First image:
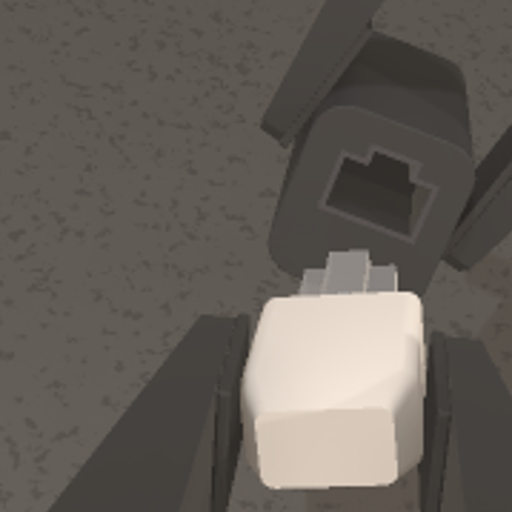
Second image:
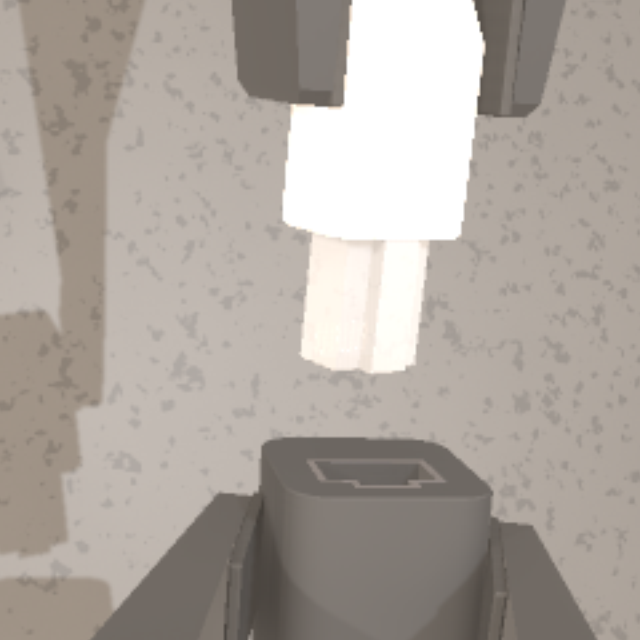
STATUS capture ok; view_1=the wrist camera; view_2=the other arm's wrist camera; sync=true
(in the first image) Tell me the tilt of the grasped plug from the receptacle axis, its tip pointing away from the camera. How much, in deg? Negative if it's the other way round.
3
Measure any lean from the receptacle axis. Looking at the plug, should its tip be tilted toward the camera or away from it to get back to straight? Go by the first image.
toward
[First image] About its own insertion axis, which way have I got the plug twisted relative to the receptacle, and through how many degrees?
Counterclockwise, through 26 degrees.
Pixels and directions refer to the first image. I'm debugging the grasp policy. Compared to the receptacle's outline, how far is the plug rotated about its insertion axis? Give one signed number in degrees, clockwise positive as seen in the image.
-26°
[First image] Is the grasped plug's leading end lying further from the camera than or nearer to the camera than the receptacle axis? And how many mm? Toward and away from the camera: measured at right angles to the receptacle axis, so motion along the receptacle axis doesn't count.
9.1 mm further
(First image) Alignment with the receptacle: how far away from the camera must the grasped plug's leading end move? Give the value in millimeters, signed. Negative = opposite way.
-9.1
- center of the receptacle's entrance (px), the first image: (378, 197)
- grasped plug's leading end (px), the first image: (352, 290)
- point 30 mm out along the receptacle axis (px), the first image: (370, 292)
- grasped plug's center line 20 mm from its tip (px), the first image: (341, 355)
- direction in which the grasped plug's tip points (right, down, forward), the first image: [0.10, -0.35, 0.93]
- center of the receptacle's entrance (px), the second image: (374, 470)
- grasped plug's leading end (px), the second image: (357, 362)
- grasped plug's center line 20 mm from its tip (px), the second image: (376, 187)
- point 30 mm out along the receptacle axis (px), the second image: (394, 194)
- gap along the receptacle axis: 10.3 mm
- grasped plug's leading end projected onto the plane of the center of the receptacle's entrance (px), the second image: (351, 449)
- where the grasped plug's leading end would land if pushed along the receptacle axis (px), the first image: (356, 258)
